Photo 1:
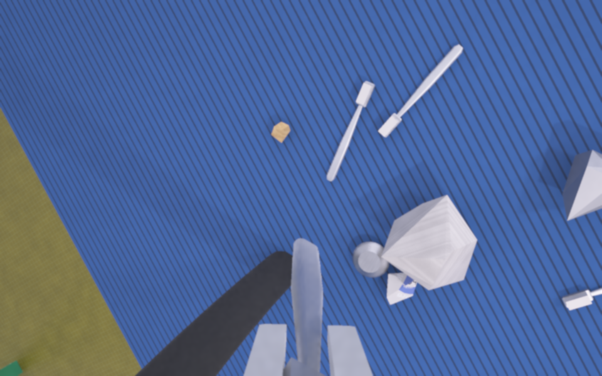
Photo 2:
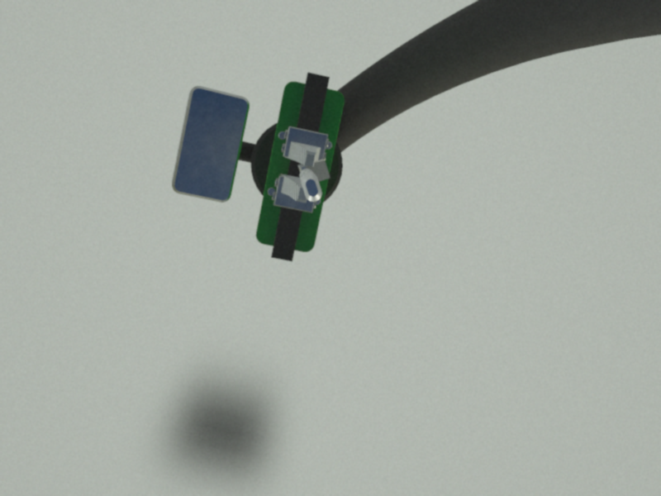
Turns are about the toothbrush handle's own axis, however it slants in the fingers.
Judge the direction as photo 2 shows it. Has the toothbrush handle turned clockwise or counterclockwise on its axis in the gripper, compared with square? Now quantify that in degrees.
counterclockwise, 29 deg
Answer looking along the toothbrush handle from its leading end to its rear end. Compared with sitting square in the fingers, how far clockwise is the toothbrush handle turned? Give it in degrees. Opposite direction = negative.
-29
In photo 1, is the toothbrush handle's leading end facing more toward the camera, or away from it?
away
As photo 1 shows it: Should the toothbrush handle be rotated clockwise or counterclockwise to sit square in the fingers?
counterclockwise
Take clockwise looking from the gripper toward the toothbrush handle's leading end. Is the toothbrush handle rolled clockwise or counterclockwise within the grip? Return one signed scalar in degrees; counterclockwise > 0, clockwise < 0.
-29
